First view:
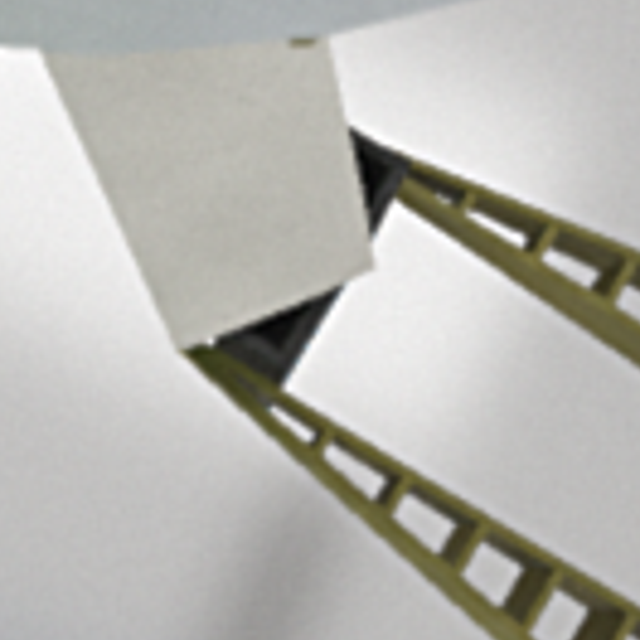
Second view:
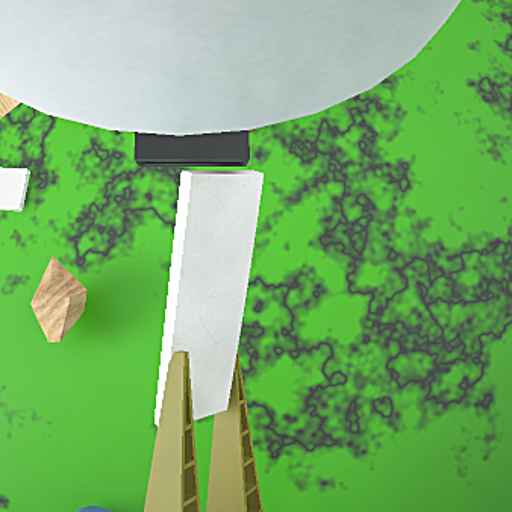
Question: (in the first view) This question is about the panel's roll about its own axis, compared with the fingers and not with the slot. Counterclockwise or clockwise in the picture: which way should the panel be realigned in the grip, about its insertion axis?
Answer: clockwise

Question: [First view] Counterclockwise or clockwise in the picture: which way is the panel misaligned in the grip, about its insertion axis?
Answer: counterclockwise

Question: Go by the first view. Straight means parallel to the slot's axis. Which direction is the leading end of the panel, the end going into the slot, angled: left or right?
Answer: right

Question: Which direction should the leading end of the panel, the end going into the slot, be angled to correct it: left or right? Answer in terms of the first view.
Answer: left

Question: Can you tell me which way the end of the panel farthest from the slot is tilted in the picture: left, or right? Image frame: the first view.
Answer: Left

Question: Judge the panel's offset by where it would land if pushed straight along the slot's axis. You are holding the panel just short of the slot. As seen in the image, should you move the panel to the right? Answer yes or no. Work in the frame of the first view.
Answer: Yes

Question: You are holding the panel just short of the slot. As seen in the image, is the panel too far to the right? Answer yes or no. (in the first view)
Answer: No

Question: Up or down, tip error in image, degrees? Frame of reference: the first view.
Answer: Down 15°

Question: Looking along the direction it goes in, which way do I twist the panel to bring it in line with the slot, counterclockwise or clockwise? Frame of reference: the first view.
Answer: Twist it 37° counterclockwise.

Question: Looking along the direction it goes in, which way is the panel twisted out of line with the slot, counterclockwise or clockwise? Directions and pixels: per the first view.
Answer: It's twisted 37° clockwise out of line.

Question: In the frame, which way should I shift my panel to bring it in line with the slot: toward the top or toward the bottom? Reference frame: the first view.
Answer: top

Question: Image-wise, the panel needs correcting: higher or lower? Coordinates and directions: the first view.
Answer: Higher
